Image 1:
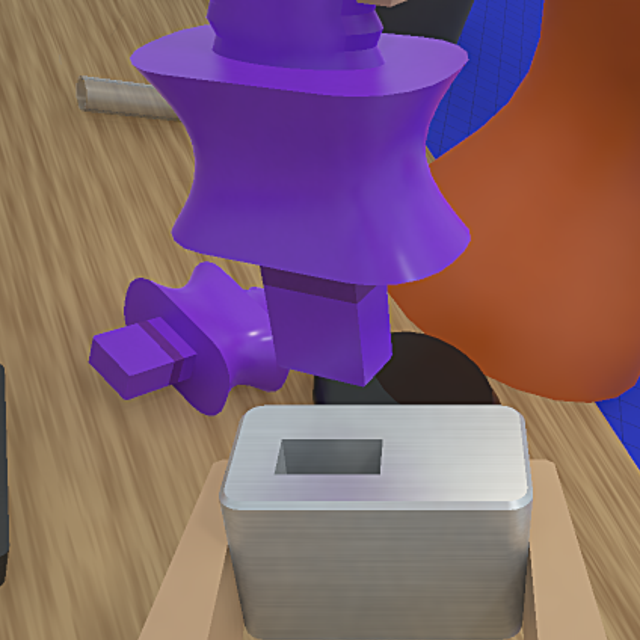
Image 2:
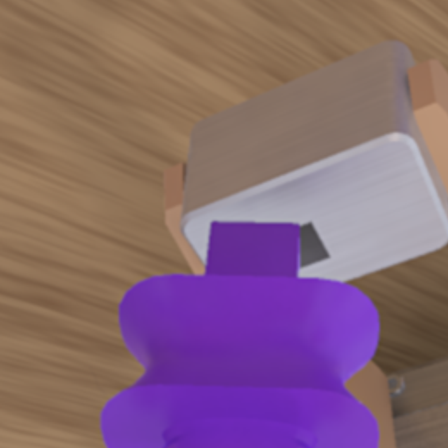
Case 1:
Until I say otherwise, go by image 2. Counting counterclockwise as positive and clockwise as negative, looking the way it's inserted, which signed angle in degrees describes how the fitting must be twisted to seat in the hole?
25°
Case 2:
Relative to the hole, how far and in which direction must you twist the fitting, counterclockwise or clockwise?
Twist it 25° counterclockwise.
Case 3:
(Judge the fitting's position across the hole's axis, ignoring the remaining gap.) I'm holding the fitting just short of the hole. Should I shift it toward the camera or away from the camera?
I should shift it away from the camera.
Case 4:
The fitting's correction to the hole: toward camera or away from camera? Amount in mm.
Away from camera, 7.5 mm.
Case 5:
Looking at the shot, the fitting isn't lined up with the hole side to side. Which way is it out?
Left
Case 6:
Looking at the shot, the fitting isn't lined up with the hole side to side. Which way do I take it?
Right
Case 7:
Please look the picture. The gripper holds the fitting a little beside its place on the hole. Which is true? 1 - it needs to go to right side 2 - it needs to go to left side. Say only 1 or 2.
1
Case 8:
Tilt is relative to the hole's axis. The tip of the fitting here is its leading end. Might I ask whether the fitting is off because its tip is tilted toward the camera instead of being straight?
Yes
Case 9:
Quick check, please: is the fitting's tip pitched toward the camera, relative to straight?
Yes
